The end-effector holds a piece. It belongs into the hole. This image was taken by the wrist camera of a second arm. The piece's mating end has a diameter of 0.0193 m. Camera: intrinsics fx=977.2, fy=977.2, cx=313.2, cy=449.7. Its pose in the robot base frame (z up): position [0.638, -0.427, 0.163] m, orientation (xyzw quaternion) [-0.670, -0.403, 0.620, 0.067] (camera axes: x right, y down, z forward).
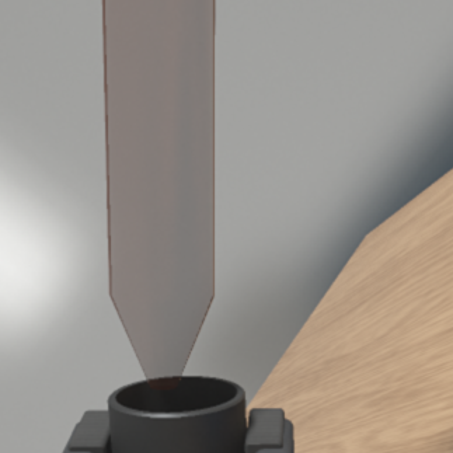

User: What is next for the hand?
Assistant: Swing the piece's rear end 3° left and 6° toward the camera, pivoting on its tip. Move the piece 2.5 mm right. Then guide it straight in.
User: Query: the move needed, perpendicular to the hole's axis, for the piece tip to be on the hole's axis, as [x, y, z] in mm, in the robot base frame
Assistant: [-0.2, 1.6, -1.9]
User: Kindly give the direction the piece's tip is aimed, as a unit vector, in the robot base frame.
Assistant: [0.24, -0.76, -0.61]
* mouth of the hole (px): (176, 393)
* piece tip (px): (163, 387)
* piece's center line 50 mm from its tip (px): (160, 108)
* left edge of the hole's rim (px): (115, 397)
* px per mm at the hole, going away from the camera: 1.5
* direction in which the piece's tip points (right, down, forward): [-0.02, 0.97, 0.23]
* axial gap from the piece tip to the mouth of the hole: 1.3 mm
